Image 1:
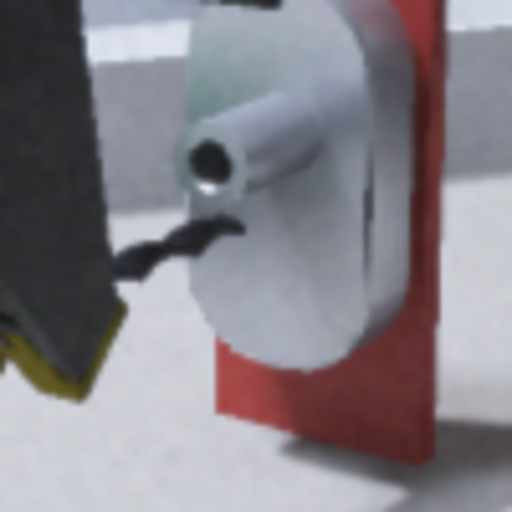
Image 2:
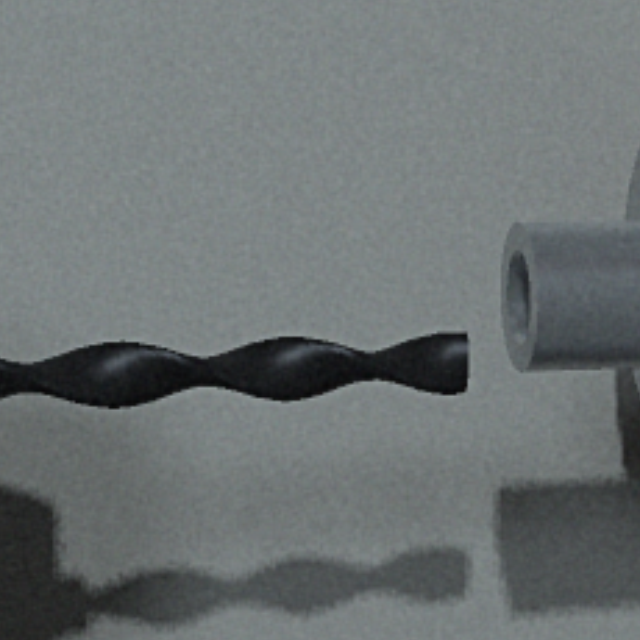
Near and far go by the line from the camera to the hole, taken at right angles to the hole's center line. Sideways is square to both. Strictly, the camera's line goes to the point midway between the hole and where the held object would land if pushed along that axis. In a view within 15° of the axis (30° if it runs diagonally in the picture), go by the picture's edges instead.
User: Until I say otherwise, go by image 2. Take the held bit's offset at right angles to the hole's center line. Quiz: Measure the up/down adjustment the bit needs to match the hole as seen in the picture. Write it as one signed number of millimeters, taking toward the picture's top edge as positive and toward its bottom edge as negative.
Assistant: +4.2 mm
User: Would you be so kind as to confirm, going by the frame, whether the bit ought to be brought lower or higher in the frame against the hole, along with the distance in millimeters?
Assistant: Higher, 4.2 mm
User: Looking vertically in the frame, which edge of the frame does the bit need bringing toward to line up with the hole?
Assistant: The top edge
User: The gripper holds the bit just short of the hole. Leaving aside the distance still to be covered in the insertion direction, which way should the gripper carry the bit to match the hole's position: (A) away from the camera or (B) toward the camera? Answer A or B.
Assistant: B
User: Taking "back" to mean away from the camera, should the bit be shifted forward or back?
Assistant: forward
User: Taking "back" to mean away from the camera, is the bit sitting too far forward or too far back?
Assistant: too far back
